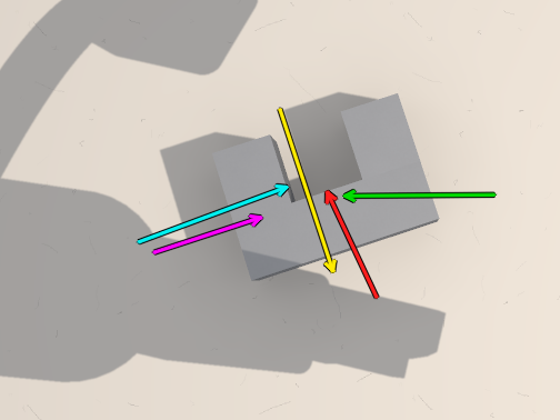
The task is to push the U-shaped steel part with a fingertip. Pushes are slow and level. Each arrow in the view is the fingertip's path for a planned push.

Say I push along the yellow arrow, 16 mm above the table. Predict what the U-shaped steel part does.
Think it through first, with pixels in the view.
The push goes from (280, 109) to (332, 270).
In the view, it goes mostly down.
The center of mass is at (329, 195).
The push's line passes left of the center of mass.
Pushing down, left of the center of mass, turns it counterclockwise.
Answer: It slides, and turns counterclockwise by about 45° (seen from above).
